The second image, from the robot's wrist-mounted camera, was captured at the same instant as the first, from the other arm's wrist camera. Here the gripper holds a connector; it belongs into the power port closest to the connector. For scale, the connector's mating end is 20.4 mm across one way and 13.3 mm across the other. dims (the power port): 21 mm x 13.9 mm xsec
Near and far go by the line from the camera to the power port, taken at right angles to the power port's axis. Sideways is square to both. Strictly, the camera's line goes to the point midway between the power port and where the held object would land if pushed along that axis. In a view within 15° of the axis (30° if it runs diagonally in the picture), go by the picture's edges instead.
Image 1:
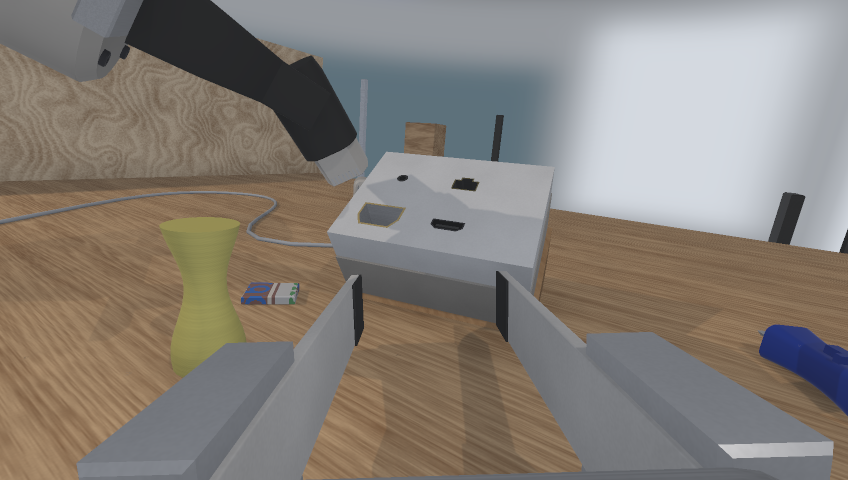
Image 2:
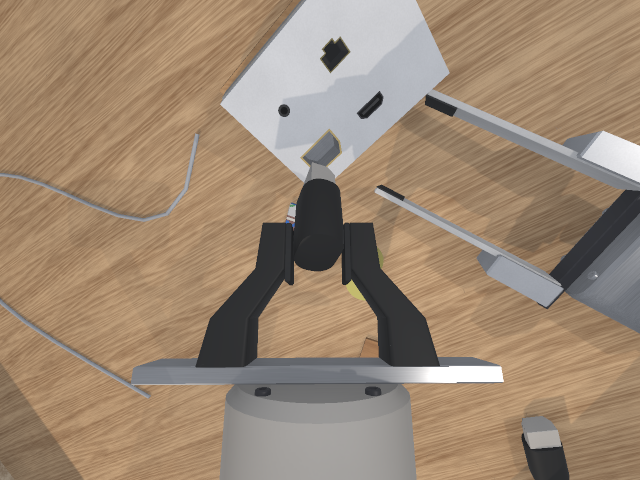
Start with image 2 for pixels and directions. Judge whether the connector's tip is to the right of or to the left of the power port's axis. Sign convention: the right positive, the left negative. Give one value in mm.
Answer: -10.2

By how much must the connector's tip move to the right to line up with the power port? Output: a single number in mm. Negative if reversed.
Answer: 10.2

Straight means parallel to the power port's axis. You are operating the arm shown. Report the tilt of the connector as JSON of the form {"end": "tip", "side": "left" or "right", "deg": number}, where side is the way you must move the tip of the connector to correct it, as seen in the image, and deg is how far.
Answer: {"end": "tip", "side": "left", "deg": 15}

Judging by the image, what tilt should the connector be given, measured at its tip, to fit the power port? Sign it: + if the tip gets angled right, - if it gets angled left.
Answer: -15°

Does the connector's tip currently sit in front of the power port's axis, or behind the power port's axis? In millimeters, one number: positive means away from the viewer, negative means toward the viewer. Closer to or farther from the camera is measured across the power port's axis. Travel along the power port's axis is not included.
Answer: 2.7

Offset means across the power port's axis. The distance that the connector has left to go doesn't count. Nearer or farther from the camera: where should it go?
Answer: nearer

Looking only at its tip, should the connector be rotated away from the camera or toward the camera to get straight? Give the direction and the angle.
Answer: Away from the camera, 5°

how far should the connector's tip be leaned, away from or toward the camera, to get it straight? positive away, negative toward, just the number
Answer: +5°

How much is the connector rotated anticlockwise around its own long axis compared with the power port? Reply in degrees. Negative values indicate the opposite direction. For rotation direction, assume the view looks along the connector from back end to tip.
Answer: 29

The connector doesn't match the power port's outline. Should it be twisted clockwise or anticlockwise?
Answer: clockwise
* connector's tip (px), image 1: (348,173)
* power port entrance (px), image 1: (379,214)
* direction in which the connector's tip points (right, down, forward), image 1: [0.37, 0.71, 0.60]
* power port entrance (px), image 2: (323,153)
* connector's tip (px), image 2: (317,182)
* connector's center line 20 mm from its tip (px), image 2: (317,206)
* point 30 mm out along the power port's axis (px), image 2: (335,172)
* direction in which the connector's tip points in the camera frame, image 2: [-0.01, -0.73, 0.68]
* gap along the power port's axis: 23.4 mm
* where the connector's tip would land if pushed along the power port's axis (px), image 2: (310,165)
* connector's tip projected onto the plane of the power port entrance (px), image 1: (360,212)
